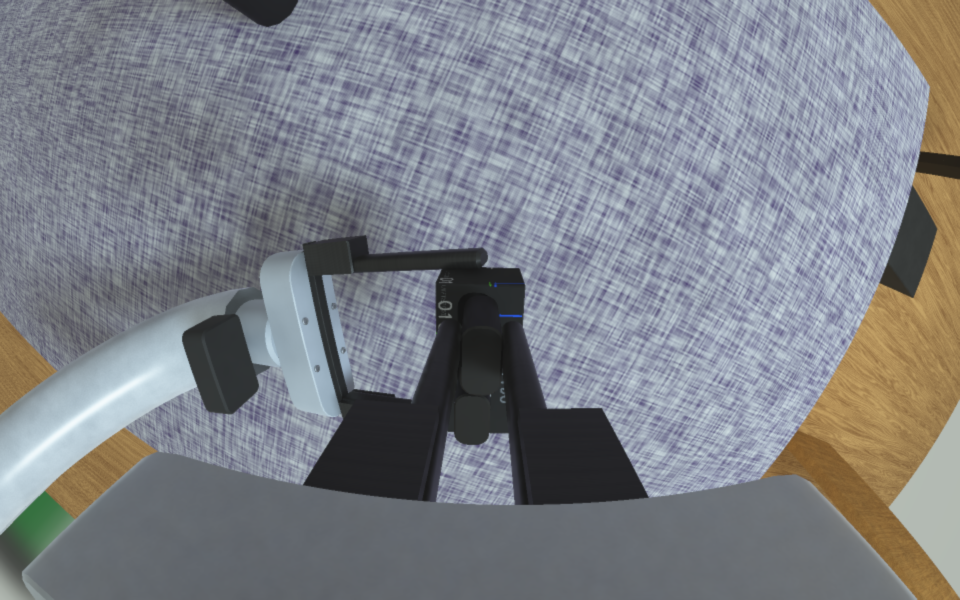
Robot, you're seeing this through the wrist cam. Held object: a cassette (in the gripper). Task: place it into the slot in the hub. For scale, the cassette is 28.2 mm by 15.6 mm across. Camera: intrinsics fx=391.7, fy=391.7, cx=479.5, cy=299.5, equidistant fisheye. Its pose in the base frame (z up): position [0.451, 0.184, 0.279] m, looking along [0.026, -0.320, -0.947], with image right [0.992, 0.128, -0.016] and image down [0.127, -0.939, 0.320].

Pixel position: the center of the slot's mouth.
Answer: x=475, y=322
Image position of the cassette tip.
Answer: x=480, y=324
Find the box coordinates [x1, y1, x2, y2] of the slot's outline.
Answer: [457, 292, 493, 350]
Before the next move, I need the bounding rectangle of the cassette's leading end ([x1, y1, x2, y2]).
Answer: [465, 296, 496, 350]
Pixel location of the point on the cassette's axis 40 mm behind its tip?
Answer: x=481, y=360
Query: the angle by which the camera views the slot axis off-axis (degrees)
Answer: 22°
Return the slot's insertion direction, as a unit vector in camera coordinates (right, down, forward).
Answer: [0.02, -0.32, 0.95]
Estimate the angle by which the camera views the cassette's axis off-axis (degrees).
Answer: 19°
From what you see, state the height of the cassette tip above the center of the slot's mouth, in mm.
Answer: 5 mm
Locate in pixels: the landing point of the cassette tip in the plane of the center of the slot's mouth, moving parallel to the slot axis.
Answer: x=480, y=320
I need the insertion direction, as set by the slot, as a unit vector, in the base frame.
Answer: [0.00, 0.00, -1.00]
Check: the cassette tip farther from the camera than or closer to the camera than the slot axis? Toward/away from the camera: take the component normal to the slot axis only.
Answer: Closer
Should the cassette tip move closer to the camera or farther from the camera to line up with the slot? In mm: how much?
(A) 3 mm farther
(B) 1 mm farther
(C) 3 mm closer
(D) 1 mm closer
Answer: B
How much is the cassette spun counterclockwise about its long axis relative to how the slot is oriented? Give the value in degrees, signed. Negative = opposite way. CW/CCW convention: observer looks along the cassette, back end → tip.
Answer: 0
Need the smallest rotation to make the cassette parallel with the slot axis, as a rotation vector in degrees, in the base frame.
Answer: [3, -1, 0]
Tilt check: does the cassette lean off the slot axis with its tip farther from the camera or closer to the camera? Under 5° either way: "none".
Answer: none
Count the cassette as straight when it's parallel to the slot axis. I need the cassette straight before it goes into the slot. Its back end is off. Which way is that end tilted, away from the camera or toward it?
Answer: Toward the camera.
